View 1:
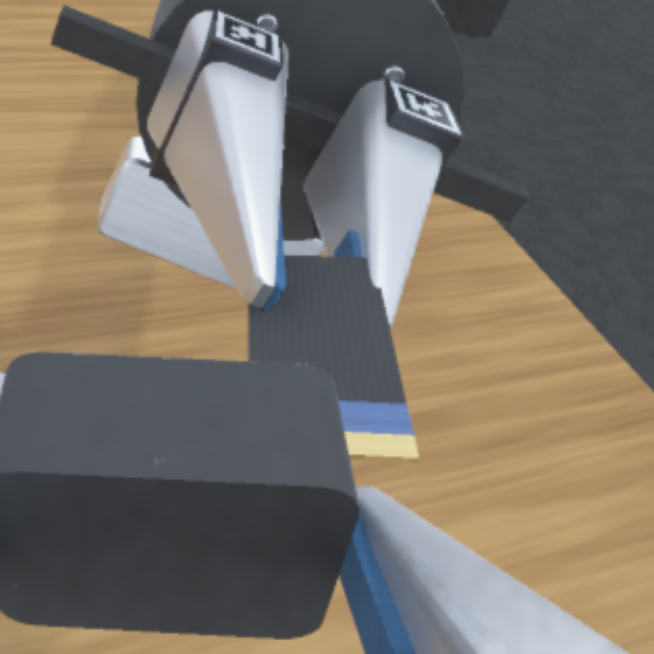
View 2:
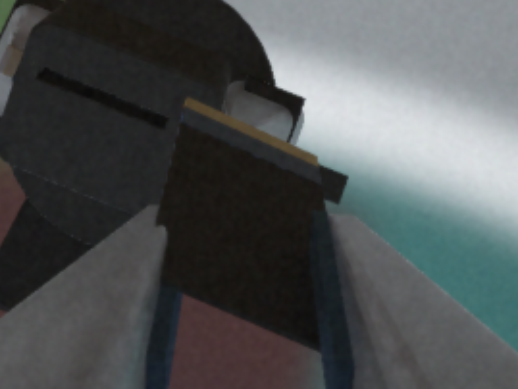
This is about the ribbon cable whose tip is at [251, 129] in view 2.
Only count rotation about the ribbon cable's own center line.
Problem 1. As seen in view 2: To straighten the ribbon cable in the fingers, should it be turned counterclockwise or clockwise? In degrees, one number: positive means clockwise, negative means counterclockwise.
-23
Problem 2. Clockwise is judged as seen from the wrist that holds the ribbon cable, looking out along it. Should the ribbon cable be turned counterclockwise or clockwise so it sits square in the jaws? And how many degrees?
23 degrees counterclockwise
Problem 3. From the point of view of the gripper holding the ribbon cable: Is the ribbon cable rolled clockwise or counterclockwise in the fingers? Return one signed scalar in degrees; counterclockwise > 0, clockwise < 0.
-23
